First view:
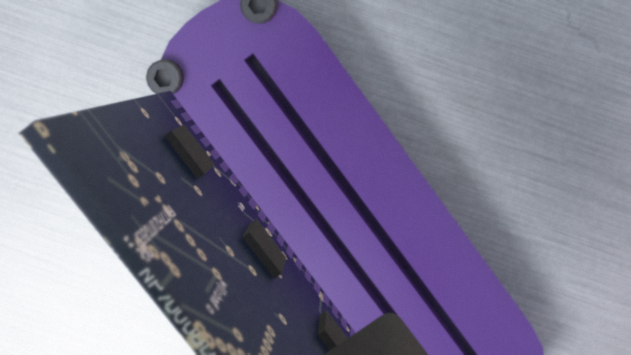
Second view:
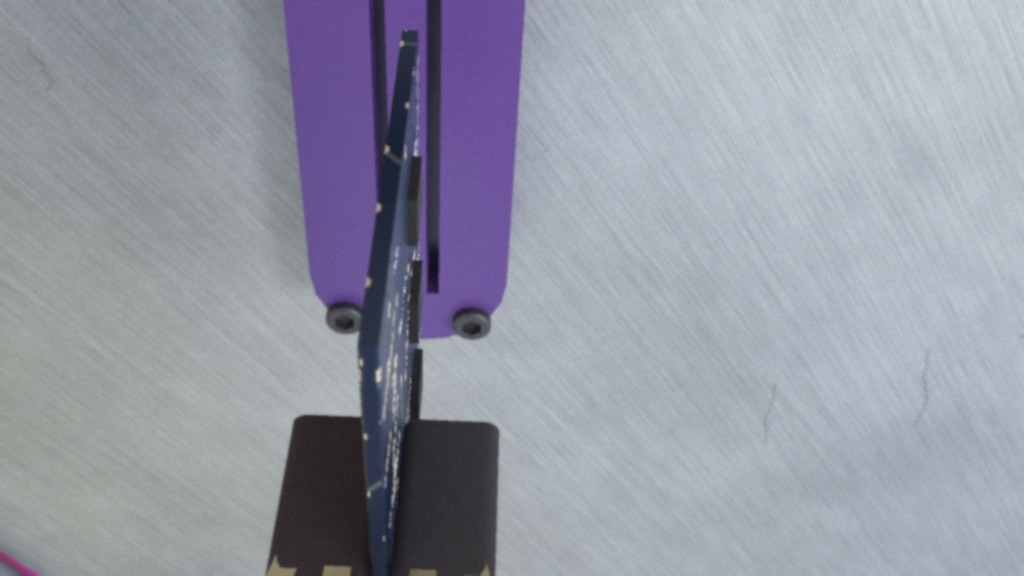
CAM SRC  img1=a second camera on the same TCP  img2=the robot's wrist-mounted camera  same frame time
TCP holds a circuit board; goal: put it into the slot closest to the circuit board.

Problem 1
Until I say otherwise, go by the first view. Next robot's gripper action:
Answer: It's lined up and straight, so push it straight in.
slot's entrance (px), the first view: (338, 245)
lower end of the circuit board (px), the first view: (336, 317)
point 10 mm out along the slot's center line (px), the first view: (338, 260)
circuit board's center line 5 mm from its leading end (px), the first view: (336, 331)
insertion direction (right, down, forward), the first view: [0.04, -0.17, 0.98]
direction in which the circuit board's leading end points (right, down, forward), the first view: [0.04, -0.17, 0.98]
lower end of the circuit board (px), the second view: (413, 295)
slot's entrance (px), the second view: (433, 108)
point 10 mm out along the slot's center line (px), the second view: (429, 151)
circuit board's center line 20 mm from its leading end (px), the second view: (400, 424)
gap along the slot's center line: 38 mm
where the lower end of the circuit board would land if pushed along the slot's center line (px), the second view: (432, 108)
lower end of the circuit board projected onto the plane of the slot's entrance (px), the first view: (339, 245)
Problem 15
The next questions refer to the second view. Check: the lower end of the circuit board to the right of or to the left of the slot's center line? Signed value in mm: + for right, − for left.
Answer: 0
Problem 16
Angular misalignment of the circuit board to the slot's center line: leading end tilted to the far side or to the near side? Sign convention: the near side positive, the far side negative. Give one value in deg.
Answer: 0
